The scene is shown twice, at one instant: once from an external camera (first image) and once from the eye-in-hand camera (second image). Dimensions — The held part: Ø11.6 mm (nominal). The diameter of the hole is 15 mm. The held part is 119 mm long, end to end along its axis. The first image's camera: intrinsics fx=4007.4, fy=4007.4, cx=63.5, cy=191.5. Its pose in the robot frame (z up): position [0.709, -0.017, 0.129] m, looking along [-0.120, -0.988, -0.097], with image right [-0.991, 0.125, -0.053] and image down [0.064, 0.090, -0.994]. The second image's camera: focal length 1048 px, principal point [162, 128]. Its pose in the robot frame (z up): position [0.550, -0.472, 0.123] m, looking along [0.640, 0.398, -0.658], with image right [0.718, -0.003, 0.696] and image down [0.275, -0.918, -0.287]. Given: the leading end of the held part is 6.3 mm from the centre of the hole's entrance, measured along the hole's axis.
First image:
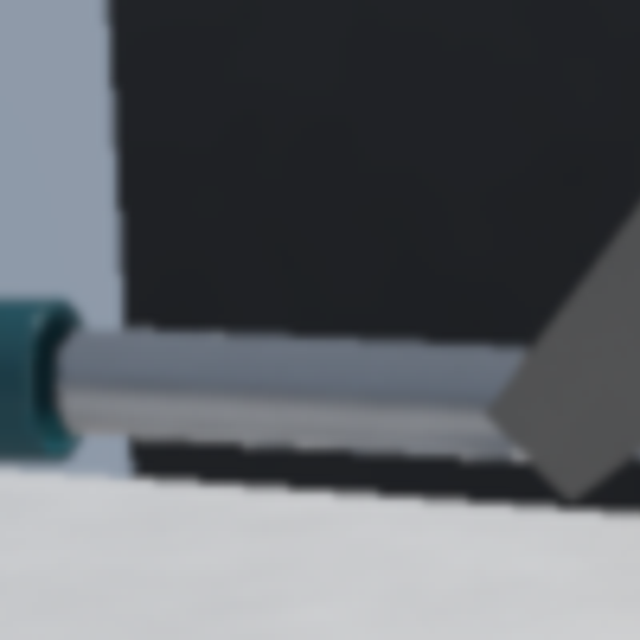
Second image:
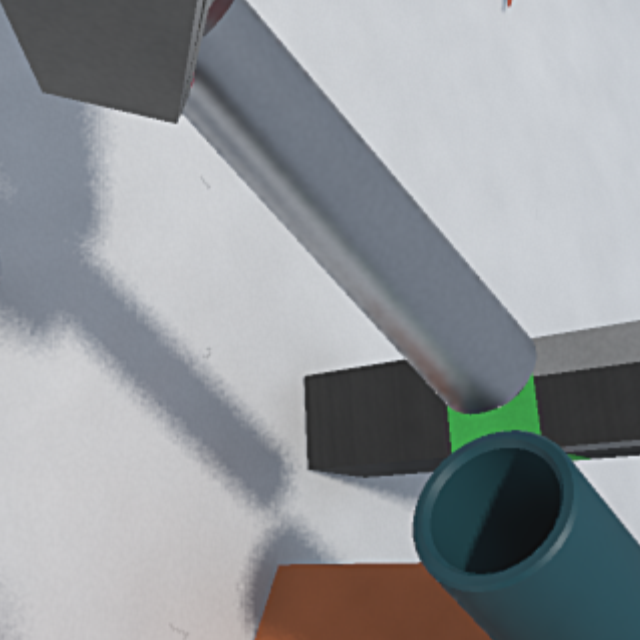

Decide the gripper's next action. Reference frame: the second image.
Shift the held part 9 mm left and 7 mm toward the camera. Then guide it straight in.
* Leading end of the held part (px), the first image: [70, 380]
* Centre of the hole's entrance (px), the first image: [61, 380]
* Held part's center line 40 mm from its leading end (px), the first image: [415, 398]
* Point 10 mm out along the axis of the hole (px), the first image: [142, 381]
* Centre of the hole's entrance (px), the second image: [490, 504]
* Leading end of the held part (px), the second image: [493, 376]
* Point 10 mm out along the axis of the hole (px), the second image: [440, 447]
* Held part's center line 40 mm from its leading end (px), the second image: [269, 120]
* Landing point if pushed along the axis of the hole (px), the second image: [522, 412]
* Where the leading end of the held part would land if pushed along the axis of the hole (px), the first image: [18, 379]
